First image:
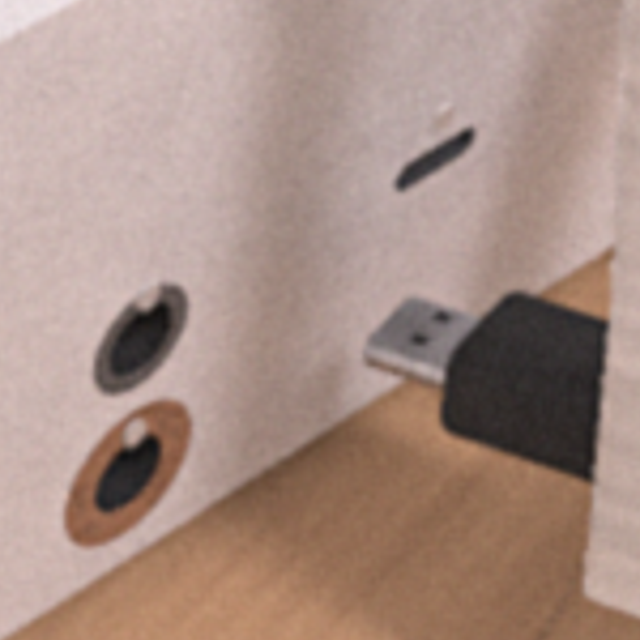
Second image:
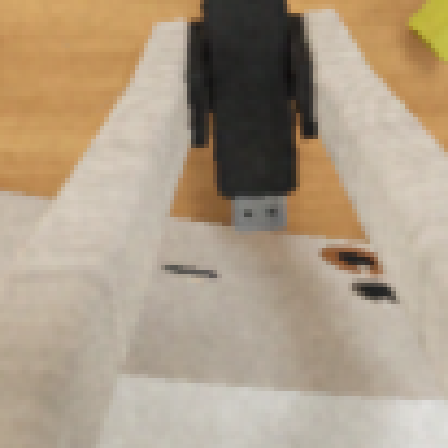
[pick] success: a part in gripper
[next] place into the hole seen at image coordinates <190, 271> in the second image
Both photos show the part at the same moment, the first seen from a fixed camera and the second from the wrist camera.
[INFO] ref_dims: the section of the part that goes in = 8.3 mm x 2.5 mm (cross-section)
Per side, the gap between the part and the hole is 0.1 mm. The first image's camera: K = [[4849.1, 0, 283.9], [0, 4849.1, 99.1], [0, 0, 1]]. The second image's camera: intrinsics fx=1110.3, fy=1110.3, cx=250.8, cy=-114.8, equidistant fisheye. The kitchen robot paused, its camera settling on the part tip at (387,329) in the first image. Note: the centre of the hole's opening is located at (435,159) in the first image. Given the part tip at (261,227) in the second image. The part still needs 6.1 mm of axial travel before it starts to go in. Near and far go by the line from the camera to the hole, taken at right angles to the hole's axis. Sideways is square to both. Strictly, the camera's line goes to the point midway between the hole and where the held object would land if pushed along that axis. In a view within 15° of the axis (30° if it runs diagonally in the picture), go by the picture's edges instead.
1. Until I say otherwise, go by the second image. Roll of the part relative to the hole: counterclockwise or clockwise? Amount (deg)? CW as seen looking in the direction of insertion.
8 degrees clockwise
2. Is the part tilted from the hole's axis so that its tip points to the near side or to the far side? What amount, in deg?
10 degrees to the far side
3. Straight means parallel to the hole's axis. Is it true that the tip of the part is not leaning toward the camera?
Yes
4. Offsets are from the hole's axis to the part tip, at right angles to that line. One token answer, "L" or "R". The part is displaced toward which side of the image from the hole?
R
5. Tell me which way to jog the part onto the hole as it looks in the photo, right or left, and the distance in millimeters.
Left, 9 millimeters
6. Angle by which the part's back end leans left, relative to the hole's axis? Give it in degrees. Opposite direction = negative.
15
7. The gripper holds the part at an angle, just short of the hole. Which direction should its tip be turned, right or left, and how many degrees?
Left, 15 degrees
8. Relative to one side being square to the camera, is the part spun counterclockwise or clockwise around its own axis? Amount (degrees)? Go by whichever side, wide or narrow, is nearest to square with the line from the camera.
Unclear from this view: somewhere between 27 degrees clockwise and 11 degrees counterclockwise. I'd look again from closer, or from another side.
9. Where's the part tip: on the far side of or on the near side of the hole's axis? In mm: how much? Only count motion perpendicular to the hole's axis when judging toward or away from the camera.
8 mm to the far side
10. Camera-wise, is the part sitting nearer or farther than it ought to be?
farther
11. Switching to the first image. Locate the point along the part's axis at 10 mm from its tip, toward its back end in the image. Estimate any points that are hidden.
(514,372)
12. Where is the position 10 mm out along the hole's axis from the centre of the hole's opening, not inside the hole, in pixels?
(537,231)
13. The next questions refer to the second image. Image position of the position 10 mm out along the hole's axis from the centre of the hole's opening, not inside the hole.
(204,209)
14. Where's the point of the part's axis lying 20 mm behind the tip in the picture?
(252,108)
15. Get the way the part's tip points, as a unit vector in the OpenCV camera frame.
[0.07, 0.98, 0.19]
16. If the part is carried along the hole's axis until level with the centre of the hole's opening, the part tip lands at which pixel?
(252,264)
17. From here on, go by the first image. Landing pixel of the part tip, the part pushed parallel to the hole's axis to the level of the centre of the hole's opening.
(325,284)
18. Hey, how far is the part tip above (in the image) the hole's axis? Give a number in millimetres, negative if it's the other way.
-12
